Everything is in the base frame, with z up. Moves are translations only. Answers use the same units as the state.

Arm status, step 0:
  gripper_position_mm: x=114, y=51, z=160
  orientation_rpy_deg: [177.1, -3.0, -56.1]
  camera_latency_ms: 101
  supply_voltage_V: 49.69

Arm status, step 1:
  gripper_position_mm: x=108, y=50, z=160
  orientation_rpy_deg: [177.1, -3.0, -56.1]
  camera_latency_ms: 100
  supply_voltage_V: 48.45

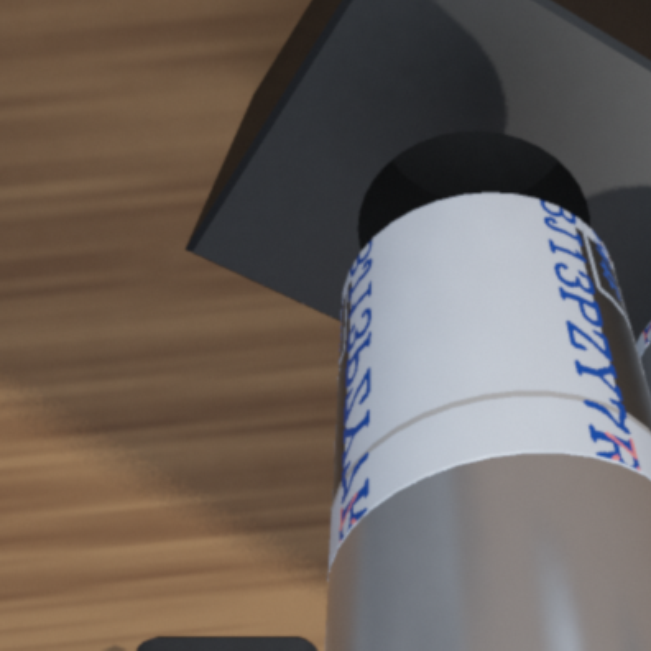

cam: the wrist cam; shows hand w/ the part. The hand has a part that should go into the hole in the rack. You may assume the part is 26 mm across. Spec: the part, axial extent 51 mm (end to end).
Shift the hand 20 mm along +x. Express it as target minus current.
x=20, y=0, z=0

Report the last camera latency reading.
100 ms

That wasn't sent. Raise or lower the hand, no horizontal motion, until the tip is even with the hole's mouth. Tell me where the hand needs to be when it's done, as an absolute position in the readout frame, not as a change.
x=108, y=50, z=142
